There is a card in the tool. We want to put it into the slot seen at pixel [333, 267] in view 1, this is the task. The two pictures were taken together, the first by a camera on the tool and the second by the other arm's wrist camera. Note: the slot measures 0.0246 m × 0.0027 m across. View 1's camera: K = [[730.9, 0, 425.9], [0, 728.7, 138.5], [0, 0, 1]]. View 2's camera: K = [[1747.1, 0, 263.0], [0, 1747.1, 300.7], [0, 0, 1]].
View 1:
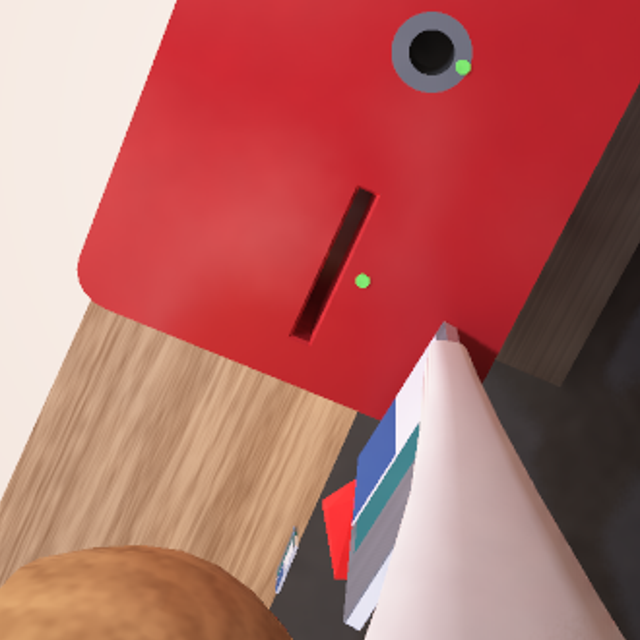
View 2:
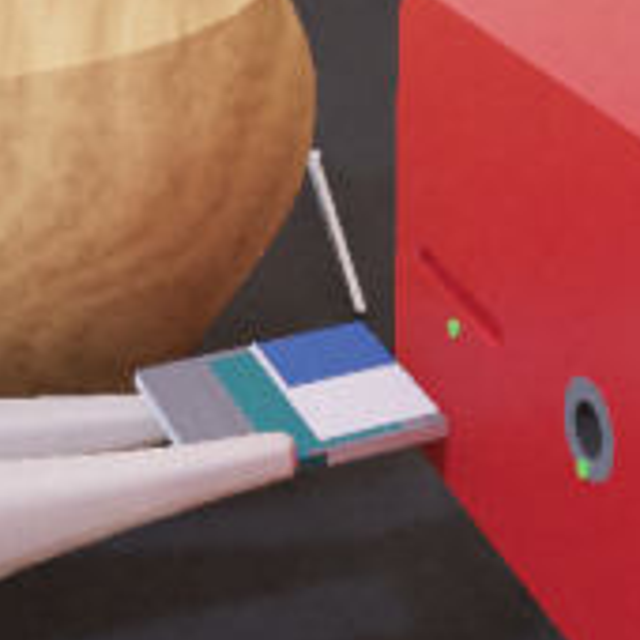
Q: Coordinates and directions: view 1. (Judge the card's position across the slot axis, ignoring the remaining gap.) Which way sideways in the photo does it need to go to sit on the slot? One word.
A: left
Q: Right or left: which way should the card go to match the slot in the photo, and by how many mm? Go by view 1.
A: Left, 13.3 mm
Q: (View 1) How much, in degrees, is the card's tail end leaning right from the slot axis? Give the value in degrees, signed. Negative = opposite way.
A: 2
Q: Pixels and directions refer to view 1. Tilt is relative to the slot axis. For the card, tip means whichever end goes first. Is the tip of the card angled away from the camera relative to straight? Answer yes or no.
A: yes
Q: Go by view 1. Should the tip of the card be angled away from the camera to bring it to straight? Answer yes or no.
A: no
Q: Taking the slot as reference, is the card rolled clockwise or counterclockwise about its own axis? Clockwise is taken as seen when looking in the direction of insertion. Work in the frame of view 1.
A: clockwise
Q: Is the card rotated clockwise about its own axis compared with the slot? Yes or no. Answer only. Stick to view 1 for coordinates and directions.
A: yes
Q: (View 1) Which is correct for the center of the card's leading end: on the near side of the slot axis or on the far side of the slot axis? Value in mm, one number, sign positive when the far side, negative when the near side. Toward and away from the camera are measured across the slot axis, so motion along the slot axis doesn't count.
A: 16.8
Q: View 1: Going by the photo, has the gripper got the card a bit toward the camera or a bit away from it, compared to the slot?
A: A bit away from the camera, 16.8 mm.
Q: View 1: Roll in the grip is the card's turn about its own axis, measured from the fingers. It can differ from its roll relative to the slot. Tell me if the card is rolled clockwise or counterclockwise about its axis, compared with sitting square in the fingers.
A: clockwise
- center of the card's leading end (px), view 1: (406,392)
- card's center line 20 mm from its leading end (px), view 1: (409,468)
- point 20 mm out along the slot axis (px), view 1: (311,333)
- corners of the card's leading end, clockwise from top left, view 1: (443,320), (456,327), (370,463), (358,456)
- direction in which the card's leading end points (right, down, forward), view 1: [-0.04, -0.11, 0.99]
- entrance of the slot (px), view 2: (456,293)
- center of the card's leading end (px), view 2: (403,375)
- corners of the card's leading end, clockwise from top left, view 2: (362,321), (449,421), (448,435), (361,334)
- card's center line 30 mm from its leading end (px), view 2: (184,427)
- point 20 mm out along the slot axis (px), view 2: (295,319)
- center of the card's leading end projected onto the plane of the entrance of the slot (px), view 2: (414,374)
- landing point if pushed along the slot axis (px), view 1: (407,387)
